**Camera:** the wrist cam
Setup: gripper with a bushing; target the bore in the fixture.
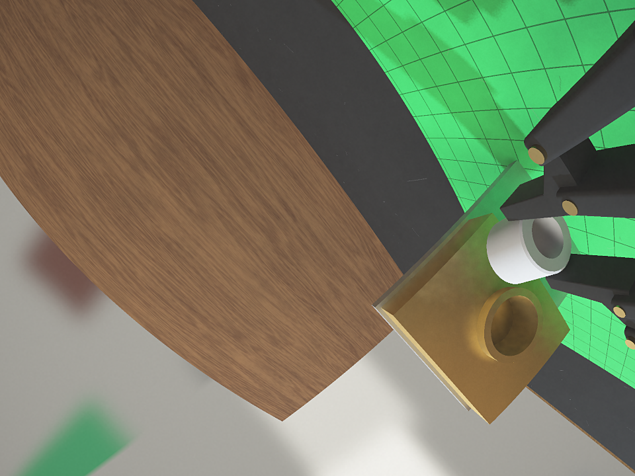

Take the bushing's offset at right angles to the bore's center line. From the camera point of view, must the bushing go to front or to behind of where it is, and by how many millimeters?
To behind, 22.8 mm
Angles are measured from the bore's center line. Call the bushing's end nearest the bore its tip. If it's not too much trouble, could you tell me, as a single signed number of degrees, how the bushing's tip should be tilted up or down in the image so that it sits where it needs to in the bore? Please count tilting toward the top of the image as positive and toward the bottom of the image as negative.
+11°
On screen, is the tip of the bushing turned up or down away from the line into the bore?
down
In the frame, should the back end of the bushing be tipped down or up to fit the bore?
down
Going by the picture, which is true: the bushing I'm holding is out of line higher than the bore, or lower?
higher
